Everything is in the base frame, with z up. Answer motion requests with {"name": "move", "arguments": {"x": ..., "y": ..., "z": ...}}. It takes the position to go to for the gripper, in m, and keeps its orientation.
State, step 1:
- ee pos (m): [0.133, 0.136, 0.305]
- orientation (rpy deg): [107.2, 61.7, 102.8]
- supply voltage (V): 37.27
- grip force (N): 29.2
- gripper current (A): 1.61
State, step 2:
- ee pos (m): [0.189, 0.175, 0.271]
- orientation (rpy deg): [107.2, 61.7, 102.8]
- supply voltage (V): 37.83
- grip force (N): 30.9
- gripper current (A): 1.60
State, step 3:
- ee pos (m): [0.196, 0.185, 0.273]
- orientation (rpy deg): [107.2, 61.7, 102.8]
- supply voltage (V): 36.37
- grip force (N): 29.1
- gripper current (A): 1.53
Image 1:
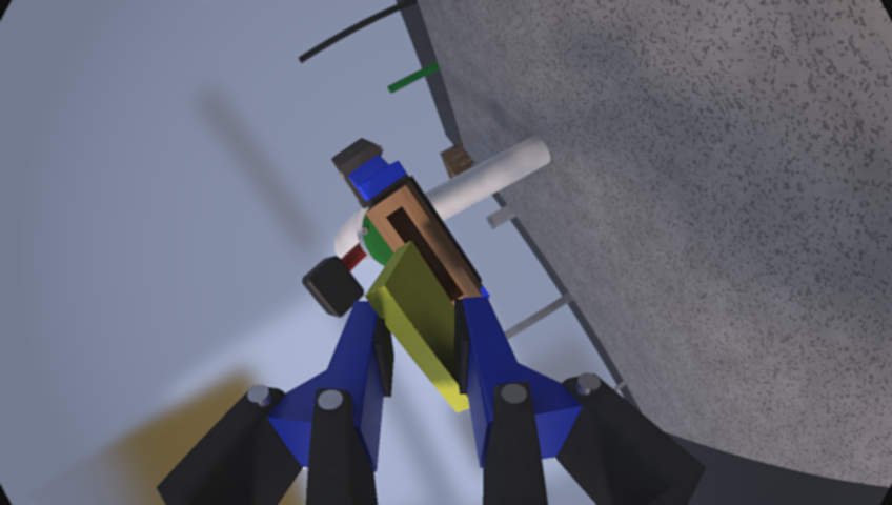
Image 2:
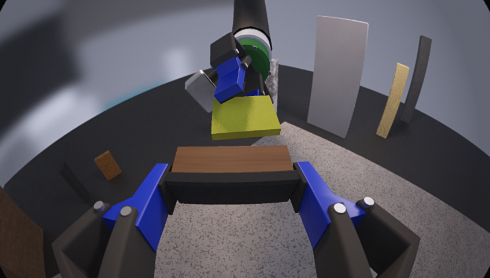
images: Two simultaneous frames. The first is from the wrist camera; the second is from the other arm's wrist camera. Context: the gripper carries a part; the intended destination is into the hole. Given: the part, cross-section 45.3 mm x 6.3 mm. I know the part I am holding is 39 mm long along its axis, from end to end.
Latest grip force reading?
29.1 N
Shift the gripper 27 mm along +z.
{"name": "move", "arguments": {"x": 0.196, "y": 0.185, "z": 0.300}}
